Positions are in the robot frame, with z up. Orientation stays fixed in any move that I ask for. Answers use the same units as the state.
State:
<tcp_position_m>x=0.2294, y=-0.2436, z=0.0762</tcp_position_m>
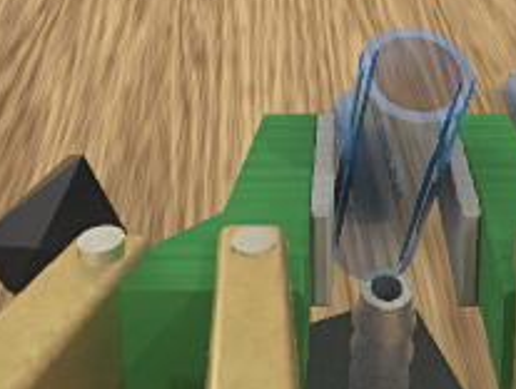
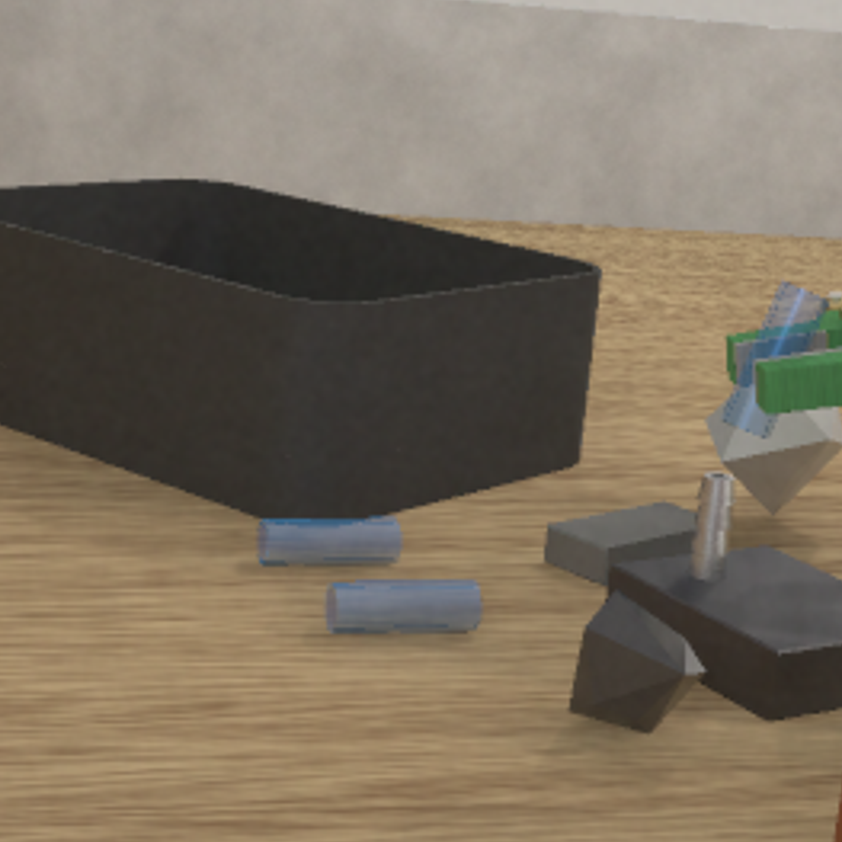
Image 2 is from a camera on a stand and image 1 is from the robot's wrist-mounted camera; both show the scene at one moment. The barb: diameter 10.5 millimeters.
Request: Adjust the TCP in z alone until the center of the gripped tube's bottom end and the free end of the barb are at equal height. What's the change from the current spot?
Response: x=0.0000, y=0.0000, z=-0.0144
